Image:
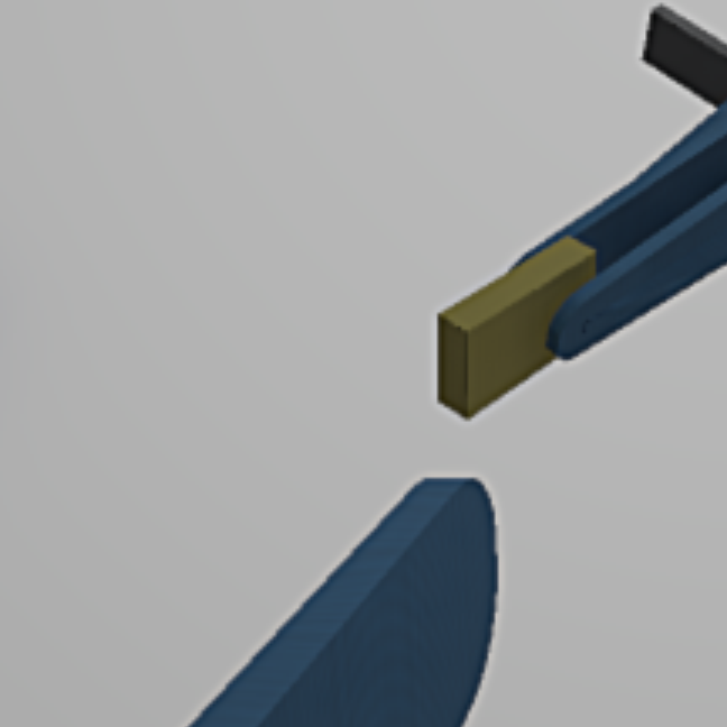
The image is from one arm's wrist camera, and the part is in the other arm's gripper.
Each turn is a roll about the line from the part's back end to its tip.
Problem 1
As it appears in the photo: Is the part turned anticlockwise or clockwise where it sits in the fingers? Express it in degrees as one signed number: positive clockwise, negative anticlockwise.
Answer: -10
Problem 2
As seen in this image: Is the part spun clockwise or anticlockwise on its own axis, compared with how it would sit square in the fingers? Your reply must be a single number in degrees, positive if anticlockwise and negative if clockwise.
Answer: 10
